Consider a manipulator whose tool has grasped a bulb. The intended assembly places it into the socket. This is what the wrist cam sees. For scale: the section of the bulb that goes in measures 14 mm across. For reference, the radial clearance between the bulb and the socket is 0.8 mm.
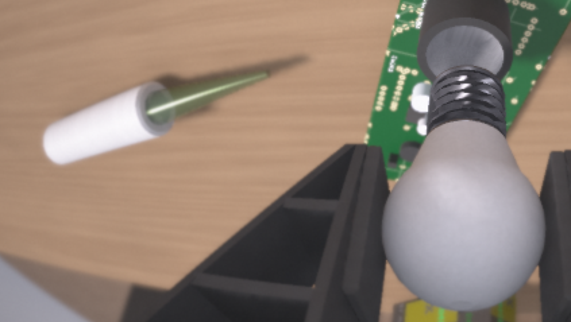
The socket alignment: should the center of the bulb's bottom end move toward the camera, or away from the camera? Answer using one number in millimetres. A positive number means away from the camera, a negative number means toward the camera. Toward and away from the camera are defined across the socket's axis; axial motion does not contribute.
0.2
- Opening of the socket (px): [464, 57]
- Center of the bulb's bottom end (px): [467, 91]
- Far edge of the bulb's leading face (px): [466, 116]
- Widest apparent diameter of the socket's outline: 77 px
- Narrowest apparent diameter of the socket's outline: 60 px
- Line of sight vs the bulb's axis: 43°
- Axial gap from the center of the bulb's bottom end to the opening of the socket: 10.3 mm
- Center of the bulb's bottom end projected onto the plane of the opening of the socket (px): [468, 56]
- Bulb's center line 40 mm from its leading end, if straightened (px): [461, 299]
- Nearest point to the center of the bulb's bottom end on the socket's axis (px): [463, 92]
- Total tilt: 0°
